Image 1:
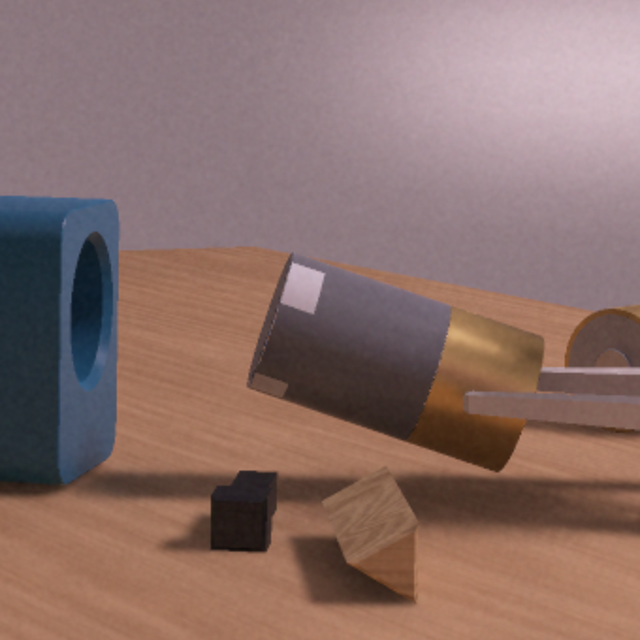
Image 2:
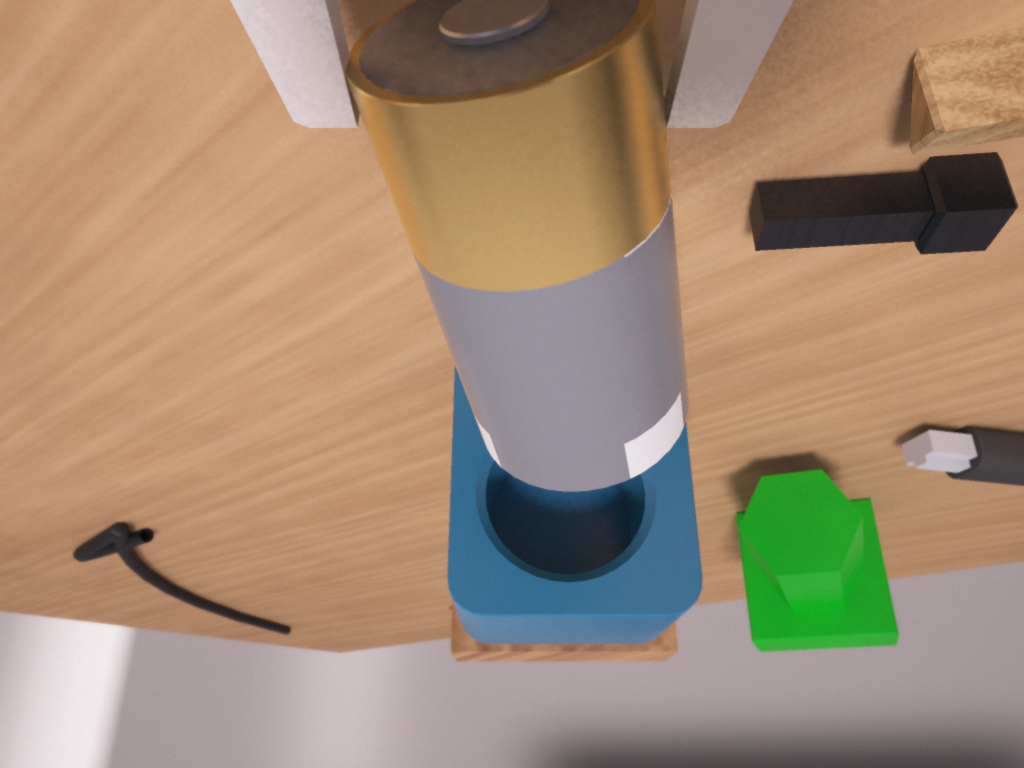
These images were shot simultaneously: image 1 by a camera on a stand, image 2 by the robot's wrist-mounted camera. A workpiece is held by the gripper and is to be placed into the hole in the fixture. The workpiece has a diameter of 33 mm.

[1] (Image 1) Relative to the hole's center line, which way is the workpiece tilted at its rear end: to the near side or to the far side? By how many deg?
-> 15 deg to the far side
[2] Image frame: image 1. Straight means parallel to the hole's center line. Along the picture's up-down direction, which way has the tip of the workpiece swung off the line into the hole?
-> Upward
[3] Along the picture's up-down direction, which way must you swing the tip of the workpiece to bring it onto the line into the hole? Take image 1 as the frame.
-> Downward
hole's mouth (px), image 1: (92, 311)
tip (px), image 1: (268, 319)
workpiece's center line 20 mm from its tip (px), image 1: (351, 347)
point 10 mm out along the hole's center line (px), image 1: (133, 313)
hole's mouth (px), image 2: (565, 490)
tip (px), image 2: (582, 407)
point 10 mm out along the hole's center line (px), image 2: (569, 474)
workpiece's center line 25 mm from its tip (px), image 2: (555, 286)
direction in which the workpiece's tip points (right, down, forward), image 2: [0.21, 0.68, 0.70]
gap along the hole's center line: 42 mm
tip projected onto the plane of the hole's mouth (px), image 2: (566, 491)
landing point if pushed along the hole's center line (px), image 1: (92, 311)
